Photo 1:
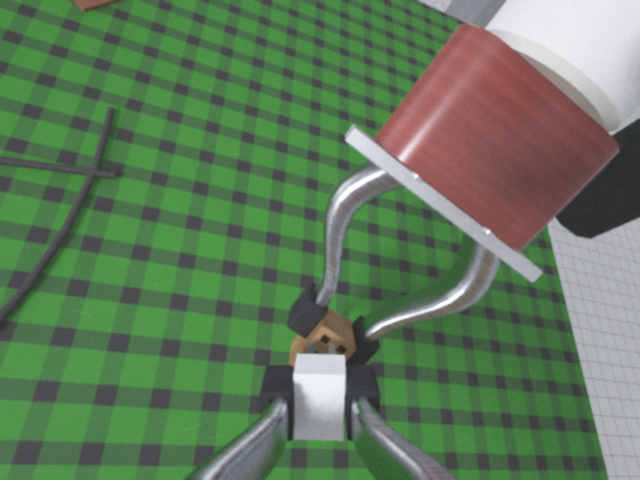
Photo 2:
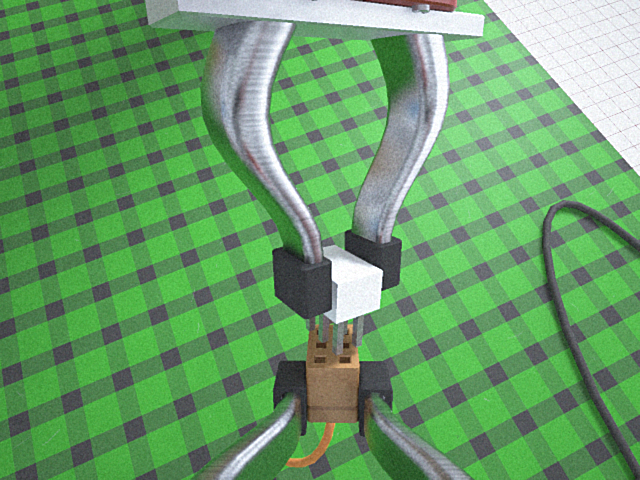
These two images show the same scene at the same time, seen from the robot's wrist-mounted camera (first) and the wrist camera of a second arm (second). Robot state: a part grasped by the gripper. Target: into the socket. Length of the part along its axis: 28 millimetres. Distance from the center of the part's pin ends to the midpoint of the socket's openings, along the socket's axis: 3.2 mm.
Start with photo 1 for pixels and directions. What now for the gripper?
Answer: Turn the part 35 degrees clockwise, as seen from its tail end. Then push it straight in.
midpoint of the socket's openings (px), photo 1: (321, 359)
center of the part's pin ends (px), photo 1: (321, 363)
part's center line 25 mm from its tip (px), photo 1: (319, 403)
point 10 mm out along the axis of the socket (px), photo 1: (321, 373)
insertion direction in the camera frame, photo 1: [0.00, -0.26, 0.97]
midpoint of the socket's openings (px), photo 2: (332, 344)
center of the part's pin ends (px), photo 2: (332, 336)
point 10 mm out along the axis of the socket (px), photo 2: (332, 319)
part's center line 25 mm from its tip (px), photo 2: (335, 270)
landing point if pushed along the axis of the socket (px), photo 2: (332, 344)
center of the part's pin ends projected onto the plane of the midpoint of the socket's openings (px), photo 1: (321, 359)

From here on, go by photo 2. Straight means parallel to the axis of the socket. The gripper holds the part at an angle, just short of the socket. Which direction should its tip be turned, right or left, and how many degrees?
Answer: Right, 2 degrees

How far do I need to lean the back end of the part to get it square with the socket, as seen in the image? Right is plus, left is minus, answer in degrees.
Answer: -2°
